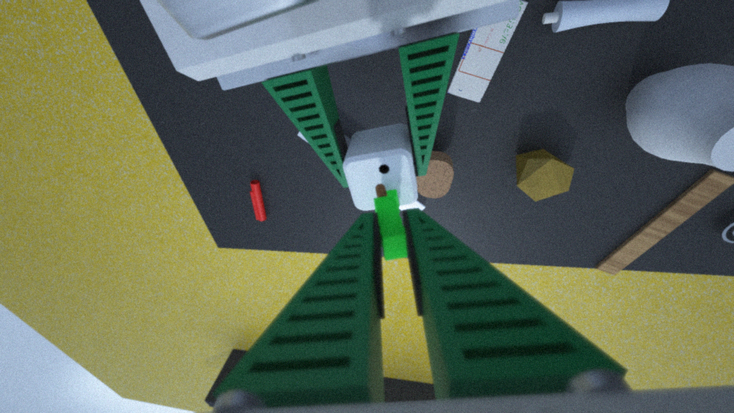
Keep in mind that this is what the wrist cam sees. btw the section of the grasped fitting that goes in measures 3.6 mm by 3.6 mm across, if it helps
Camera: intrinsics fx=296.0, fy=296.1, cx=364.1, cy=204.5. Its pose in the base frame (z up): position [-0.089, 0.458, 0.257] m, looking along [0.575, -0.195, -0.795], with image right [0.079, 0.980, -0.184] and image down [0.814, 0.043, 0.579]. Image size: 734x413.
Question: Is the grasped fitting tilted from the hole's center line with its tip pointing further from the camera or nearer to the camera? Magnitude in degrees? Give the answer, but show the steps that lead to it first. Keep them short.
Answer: Tip at [380, 187]
30 mm back along its center line: [392, 238]
If it were straight, that would be at [374, 242]
The difference has a component of 5.0 px nearer to the camera
At about 2.52 px/mm, that's 5.0 / 2.52 = 2.0 mm
Its rear end leans asin(2.0 / 30) = 4° that way, so its tip points further from the camera
So: 4° further

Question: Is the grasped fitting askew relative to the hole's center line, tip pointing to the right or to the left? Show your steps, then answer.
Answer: Tip at [380, 187]
30 mm back along its center line: [392, 238]
If it were straight, that would be at [374, 242]
The difference has a component of 17.8 px to the right
At about 3.42 px/mm, that's 17.8 / 3.42 = 5.2 mm
Its rear end leans asin(5.2 / 30) = 10° that way, so its tip points to the left
So: left

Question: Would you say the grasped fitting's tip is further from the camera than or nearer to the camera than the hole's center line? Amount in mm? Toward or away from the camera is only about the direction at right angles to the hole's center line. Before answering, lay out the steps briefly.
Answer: Tip at [380, 187], hole at [384, 169]
Gap along the axis ≈ 16.6 mm
Pushed straight in, it lands at [382, 166]
Its miss has a component of 2.5 px nearer to the camera
Scale that way ≈ 2.09 px/mm
Offset = 2.5 / 2.09 = 1.2 mm
So: 1.2 mm nearer

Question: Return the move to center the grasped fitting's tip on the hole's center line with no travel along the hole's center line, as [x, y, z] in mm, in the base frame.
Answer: [1.3, 0.7, -0.1]

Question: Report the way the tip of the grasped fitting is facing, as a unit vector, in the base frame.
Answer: [0.04, -0.27, -0.96]

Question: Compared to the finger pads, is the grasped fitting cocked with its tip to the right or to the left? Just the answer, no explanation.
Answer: left

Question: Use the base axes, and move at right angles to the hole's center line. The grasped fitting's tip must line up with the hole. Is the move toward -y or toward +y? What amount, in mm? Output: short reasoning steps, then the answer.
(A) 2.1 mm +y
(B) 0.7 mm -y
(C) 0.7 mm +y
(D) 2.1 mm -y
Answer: Move to the right ≈ 0.9 mm, along [0.13, 0.99, -0.09]
Move further from the camera ≈ 1.2 mm, along [0.99, -0.13, 0.00]
y: 0.9 × 0.99 + 1.2 × -0.13 = 0.7 mm
So: C

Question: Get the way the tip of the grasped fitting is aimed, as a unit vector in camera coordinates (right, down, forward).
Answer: [-0.08, -0.54, 0.84]

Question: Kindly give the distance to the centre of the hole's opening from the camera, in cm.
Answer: 12.7 cm

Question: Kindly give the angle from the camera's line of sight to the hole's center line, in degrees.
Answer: 29
